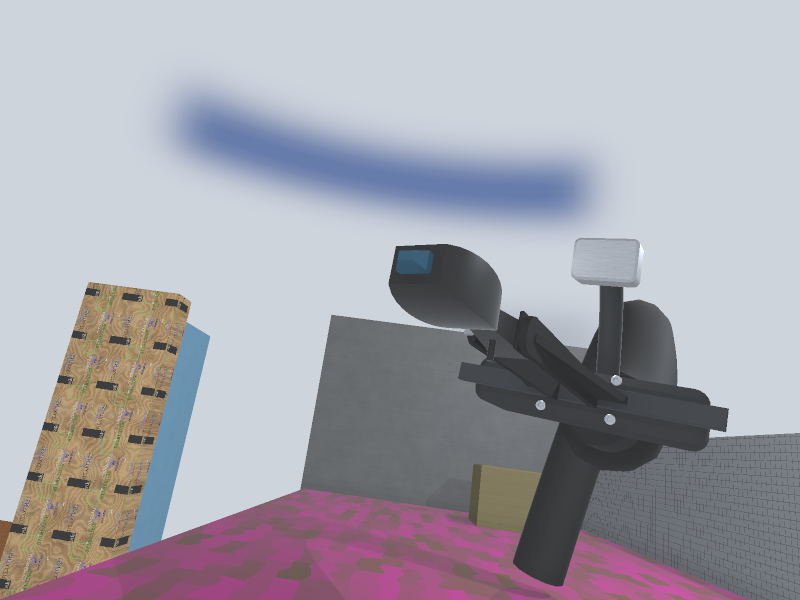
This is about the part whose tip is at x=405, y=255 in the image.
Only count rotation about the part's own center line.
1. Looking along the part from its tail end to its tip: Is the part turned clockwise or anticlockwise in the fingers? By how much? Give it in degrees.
clockwise, 5°
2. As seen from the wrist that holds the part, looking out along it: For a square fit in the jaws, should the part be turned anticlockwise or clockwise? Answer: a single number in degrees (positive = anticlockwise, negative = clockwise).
5
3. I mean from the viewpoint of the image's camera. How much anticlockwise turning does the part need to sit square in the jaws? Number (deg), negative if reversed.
-5
